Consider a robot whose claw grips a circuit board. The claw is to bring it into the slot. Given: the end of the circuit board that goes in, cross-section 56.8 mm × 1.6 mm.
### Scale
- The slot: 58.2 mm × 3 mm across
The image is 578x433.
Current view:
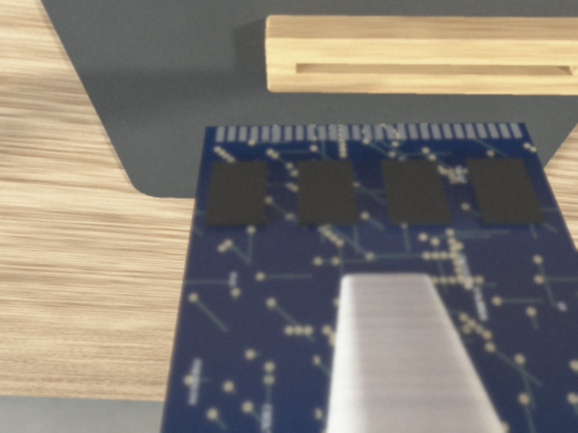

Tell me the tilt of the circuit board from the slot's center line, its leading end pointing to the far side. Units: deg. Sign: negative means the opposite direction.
9
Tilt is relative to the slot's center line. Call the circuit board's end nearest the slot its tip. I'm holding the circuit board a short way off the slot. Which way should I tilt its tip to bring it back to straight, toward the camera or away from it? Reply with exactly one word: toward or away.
toward
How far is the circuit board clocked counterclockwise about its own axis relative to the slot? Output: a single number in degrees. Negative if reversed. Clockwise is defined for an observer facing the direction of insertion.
1
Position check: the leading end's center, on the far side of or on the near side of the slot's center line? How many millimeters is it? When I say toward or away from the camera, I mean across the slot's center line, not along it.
Near side, 10 mm
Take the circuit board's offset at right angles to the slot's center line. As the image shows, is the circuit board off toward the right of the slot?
No
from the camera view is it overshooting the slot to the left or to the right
to the left
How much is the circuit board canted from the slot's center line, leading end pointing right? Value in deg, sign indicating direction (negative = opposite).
-3
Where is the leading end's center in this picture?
(363, 127)
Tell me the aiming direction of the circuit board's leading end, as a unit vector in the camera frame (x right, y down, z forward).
[0.00, -0.79, 0.62]
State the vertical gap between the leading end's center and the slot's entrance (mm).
20 mm
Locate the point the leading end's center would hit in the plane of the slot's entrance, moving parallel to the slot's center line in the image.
(358, 47)
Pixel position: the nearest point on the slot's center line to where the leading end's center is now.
(447, 147)
